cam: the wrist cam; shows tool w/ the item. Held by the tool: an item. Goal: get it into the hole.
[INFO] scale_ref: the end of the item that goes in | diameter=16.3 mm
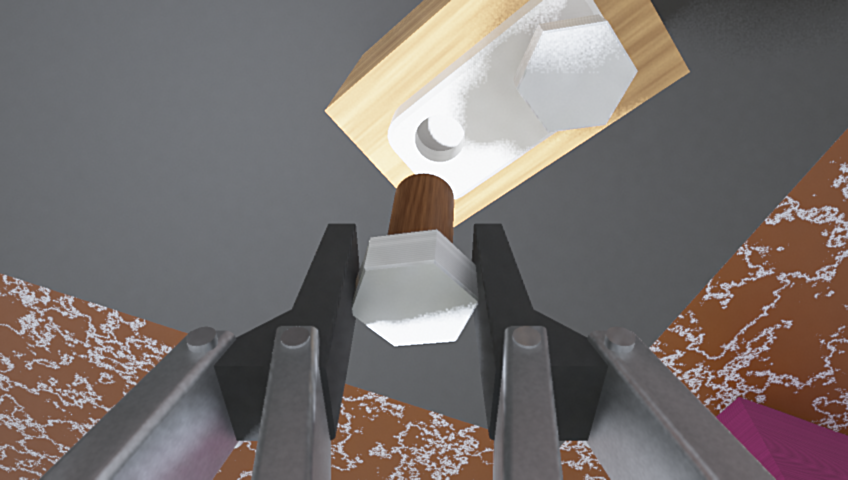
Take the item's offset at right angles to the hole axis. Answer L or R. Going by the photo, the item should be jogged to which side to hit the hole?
R

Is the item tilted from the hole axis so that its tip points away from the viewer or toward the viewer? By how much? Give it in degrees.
8° toward

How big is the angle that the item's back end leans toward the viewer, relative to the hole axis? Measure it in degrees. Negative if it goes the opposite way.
-8

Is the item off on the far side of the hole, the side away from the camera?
Yes

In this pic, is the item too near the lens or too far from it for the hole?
Too far
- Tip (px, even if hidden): (424, 196)
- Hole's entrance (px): (439, 139)
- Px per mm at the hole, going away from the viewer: 2.9
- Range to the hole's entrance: 17.4 cm
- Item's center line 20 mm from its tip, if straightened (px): (419, 234)
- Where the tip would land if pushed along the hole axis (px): (431, 145)
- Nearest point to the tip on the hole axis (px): (434, 188)
